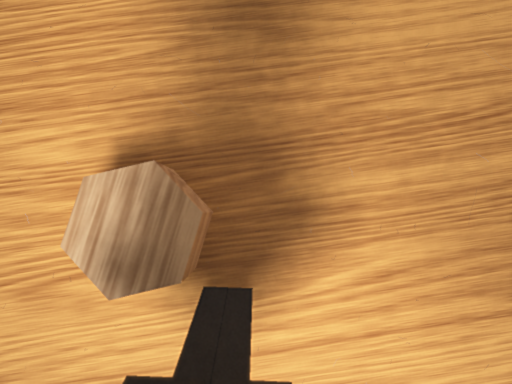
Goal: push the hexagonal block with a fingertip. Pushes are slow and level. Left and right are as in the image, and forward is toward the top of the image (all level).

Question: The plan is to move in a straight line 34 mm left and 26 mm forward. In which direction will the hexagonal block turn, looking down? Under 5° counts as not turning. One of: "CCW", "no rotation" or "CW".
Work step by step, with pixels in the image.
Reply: The push goes from [228, 303] to [153, 246].
In the image, it goes mostly left.
The center of mass is at [145, 227].
The push's line passes below the center of mass.
Pushing left, below the center of mass, turns it clockwise.
Answer: CW
